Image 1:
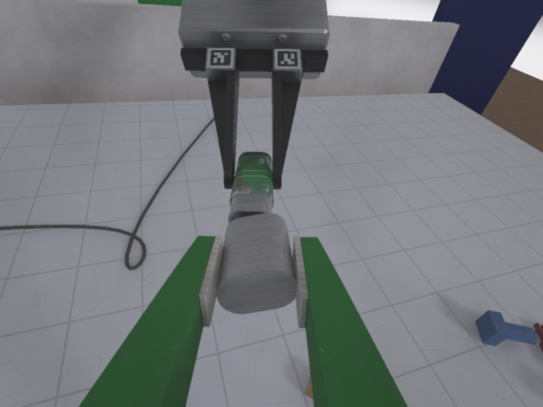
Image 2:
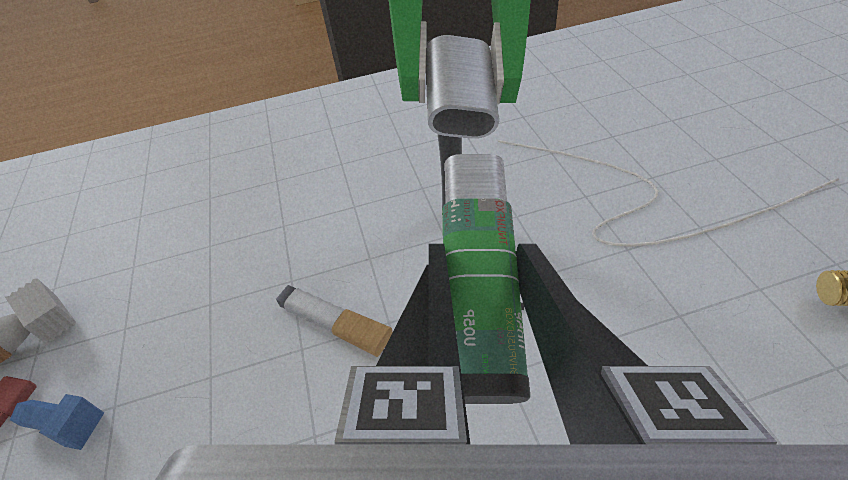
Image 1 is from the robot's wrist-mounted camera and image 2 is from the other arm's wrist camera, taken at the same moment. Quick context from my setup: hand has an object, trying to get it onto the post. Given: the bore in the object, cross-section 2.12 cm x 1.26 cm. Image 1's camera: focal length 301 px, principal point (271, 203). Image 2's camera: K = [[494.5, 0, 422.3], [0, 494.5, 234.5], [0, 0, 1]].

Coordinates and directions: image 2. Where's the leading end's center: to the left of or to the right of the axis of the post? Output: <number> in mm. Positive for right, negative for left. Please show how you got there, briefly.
Leading end at (463, 123), post at (473, 164)
Gap along the axis ≈ 14.3 mm
Pushed straight on, it lands at (465, 157)
Its miss has a component of 8.2 px left
Scale that way ≈ 3.05 px/mm
Offset = 8.2 / 3.05 = 2.7 mm
Answer: -2.7

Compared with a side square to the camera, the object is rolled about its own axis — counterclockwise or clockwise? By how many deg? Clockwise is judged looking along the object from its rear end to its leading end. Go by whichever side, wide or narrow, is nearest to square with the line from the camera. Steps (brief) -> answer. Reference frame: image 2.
Across its leading end, its midline runs from (428, 119) to (497, 126)
Square to the camera, that would run from (428, 126) to (499, 119)
So it's rolled about 19° counterclockwise
Answer: counterclockwise, 19°

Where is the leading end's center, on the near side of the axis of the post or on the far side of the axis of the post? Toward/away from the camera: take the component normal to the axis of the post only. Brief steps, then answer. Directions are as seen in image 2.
Image 2: leading end at (463, 123), post at (473, 164)
Image 1: leading end at (256, 231), post at (250, 221)
Let g be the gap along the axis, d the offset away from image 2's camera, and s the offset to the right in image 2
s ≈ -2.7 mm
In image 2 it looks 14.0 mm out along the axis: 0.81 g - 0.58 d - 0.01 s = 14.0
In image 1 it looks 4.1 mm out along the axis: 0.52 g + 0.85 d - 0.03 s = 4.1
Solving: g = 14.4 mm, d = -4.1 mm
Answer: near side

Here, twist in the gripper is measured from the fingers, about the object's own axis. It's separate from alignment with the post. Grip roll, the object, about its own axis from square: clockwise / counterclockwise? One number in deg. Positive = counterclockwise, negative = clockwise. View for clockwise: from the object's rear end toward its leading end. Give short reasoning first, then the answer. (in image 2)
Across its leading end, its midline runs from (428, 119) to (497, 126)
Square in the fingers, that would run from (427, 123) to (499, 122)
So it's rolled about 11° counterclockwise
Answer: 11

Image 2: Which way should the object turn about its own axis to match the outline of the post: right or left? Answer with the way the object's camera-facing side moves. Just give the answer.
left

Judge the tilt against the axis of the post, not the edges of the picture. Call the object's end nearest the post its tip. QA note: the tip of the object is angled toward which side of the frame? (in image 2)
Right
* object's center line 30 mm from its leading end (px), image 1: (257, 286)
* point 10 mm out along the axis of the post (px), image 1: (249, 233)
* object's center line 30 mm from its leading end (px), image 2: (458, 59)
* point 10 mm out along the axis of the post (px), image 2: (472, 140)
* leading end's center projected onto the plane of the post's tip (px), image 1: (257, 213)
